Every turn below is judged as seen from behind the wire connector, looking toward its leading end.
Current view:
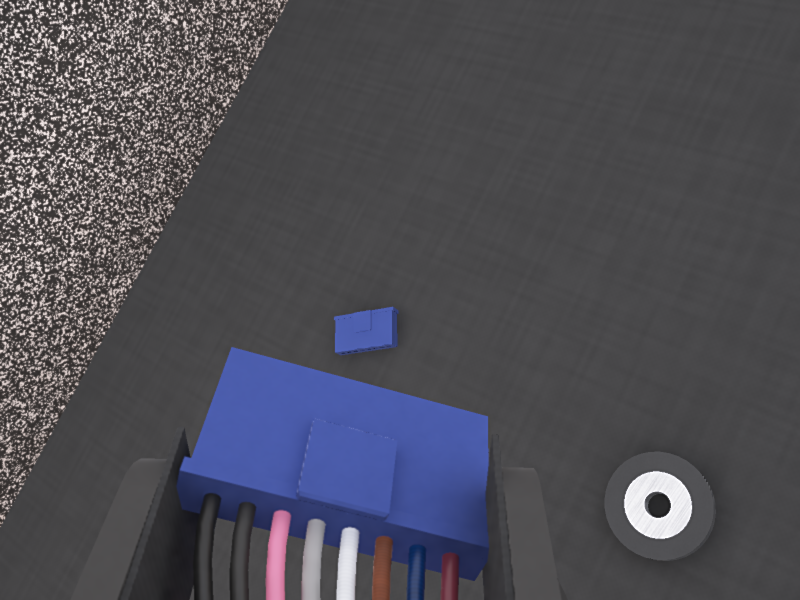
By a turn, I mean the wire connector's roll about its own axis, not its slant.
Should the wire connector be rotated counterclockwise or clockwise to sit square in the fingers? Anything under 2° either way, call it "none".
Counterclockwise

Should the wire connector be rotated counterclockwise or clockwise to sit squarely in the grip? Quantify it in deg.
Counterclockwise, 16.1°
